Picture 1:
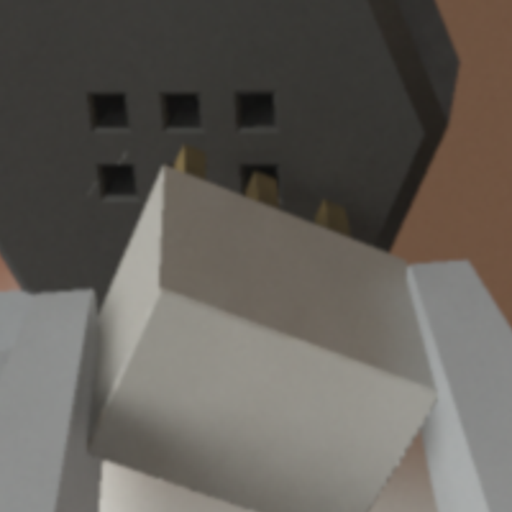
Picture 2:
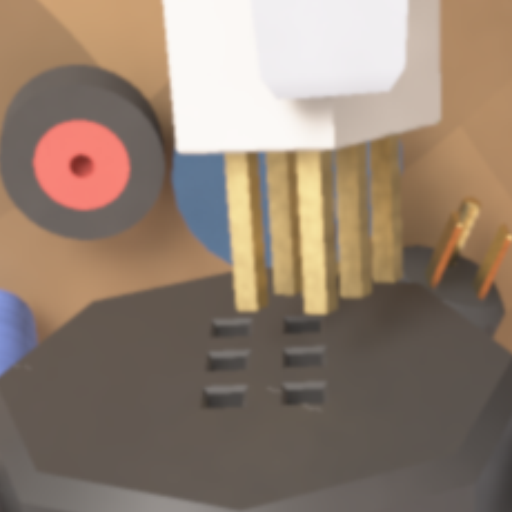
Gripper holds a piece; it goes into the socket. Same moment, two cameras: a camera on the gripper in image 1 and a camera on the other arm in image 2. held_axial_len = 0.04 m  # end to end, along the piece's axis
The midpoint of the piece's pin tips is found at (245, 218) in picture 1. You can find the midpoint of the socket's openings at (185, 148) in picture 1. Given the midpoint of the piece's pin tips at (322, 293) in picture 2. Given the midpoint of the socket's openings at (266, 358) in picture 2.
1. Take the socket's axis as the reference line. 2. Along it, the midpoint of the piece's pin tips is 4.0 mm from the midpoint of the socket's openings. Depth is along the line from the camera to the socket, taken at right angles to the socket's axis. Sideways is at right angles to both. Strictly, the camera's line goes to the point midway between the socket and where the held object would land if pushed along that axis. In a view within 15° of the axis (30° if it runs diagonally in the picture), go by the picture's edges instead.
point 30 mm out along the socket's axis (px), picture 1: (113, 283)
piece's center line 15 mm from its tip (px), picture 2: (315, 145)
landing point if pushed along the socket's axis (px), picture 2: (323, 327)
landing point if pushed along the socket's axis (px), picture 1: (252, 202)
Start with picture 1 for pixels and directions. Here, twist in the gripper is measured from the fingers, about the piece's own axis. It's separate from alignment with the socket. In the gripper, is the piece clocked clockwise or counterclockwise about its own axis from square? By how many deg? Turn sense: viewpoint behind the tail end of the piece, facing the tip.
clockwise, 28 degrees
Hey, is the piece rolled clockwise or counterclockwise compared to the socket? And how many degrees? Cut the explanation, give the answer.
clockwise, 28 degrees
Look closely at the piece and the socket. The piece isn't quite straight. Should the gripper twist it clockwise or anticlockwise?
anticlockwise
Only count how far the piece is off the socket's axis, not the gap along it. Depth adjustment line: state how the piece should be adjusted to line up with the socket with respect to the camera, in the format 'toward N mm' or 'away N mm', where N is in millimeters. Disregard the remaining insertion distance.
toward 2 mm
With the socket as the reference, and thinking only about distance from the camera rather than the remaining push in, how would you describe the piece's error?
Further from the camera than the target
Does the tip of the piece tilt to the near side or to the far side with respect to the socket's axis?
far side
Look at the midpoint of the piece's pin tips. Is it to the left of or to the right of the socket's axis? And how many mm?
right, 9 mm
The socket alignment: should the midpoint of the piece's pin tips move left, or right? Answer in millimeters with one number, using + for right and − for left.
-9
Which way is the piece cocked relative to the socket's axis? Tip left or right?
left
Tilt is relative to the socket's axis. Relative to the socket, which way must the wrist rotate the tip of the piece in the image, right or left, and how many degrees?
Right, 11 degrees
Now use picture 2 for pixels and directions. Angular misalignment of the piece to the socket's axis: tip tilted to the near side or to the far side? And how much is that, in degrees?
near side, 12 degrees
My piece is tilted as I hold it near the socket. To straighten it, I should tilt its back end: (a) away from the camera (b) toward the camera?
b
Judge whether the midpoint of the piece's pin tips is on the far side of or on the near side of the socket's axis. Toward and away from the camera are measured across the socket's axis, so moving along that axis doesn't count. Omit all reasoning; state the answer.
far side
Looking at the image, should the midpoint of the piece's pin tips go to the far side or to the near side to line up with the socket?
near side
